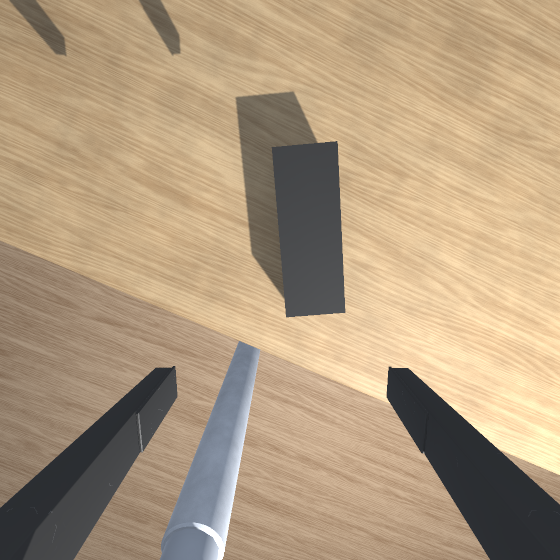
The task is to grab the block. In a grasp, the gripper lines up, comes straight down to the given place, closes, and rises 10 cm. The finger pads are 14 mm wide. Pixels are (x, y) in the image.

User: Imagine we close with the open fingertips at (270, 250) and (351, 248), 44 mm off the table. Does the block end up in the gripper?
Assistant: Yes
